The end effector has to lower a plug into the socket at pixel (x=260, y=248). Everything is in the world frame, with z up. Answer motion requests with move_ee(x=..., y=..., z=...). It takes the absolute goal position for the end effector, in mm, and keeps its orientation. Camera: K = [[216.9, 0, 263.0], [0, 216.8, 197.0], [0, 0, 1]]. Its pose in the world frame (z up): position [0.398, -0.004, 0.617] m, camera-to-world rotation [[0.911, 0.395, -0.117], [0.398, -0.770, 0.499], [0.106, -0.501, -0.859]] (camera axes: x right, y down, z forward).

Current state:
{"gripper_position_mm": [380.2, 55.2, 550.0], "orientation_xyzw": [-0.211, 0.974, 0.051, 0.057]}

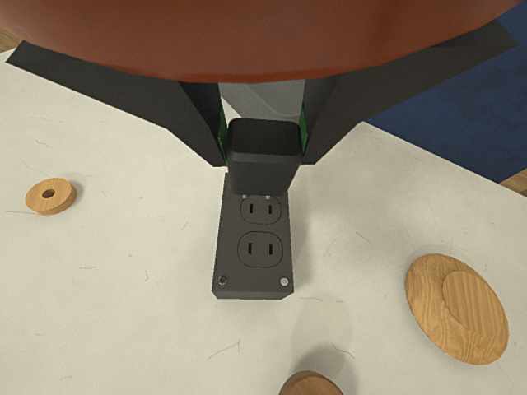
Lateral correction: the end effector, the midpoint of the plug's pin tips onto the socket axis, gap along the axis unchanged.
move_ee(x=393.7, y=37.3, z=550.0)
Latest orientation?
[-0.211, 0.974, 0.051, 0.057]
